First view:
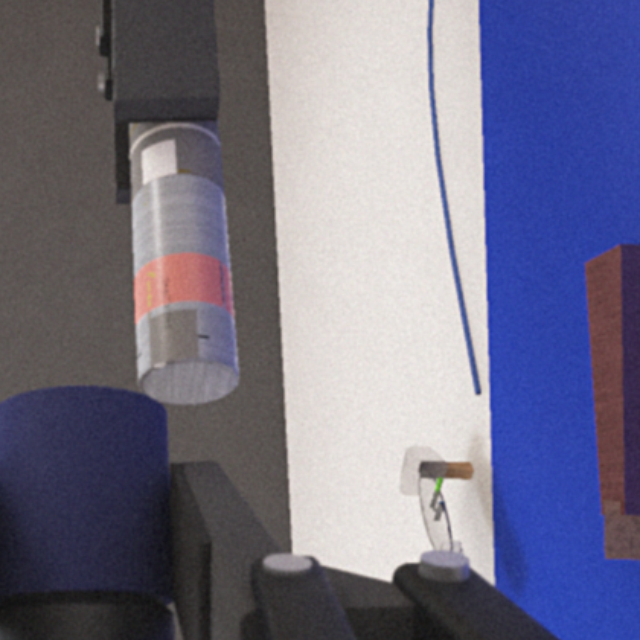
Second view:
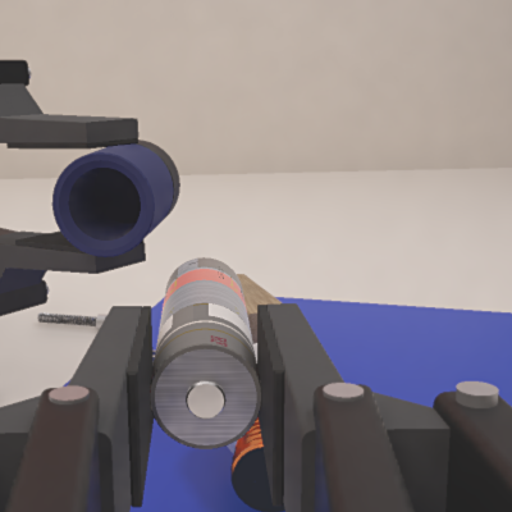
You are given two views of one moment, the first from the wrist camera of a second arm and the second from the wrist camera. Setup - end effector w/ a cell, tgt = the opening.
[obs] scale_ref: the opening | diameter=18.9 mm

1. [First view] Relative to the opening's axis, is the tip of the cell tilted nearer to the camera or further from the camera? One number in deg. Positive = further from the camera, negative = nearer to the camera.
-8
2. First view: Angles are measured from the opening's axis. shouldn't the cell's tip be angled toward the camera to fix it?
no
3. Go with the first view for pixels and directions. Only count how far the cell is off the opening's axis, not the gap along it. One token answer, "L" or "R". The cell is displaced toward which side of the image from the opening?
R
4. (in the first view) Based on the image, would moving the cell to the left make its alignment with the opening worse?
No
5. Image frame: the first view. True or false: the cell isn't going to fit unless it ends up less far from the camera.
True
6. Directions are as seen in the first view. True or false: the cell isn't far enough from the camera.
False
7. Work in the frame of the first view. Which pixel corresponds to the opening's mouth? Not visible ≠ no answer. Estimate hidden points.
x=79, y=414
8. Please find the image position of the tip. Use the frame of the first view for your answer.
x=188, y=384
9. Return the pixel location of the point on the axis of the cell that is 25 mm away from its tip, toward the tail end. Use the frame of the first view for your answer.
x=181, y=268
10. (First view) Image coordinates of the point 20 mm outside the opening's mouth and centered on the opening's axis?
x=78, y=294
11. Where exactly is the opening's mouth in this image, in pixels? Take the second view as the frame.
x=102, y=205
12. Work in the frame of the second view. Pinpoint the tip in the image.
x=204, y=294
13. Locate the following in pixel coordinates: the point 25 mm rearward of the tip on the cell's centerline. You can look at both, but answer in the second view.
x=204, y=325
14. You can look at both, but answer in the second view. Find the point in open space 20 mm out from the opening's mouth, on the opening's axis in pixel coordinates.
x=81, y=219
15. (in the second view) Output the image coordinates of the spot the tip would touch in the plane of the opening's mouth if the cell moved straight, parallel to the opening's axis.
x=211, y=280
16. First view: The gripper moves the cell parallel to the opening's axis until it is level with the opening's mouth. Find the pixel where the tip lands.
x=191, y=459
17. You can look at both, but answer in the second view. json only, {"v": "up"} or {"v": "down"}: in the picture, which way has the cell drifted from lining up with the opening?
{"v": "down"}
